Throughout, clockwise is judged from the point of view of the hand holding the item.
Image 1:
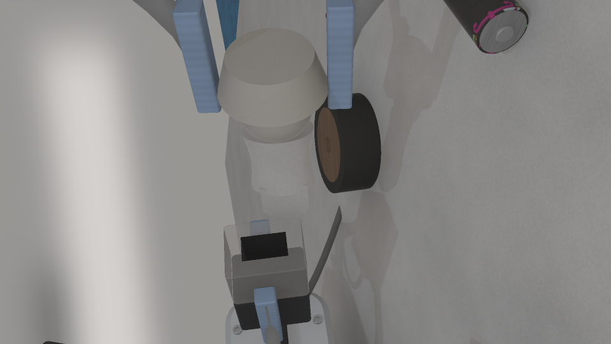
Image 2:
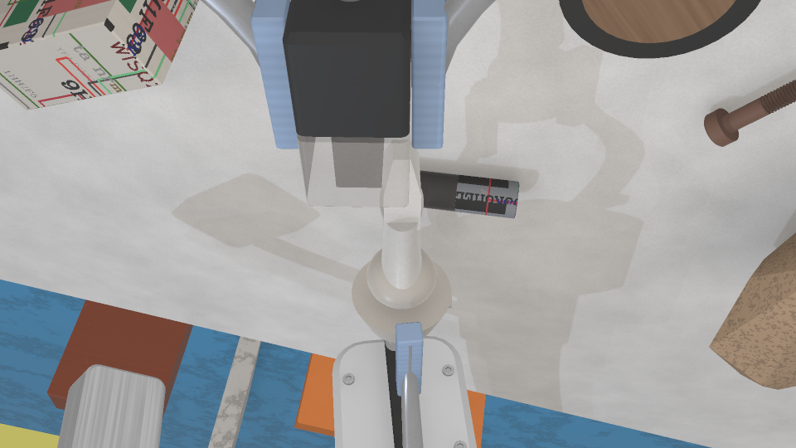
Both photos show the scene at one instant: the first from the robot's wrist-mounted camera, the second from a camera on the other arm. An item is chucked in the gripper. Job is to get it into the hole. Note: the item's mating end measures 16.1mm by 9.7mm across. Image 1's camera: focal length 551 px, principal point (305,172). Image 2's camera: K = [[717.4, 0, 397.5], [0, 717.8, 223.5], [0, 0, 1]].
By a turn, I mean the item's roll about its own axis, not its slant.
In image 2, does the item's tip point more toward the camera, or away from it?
Toward
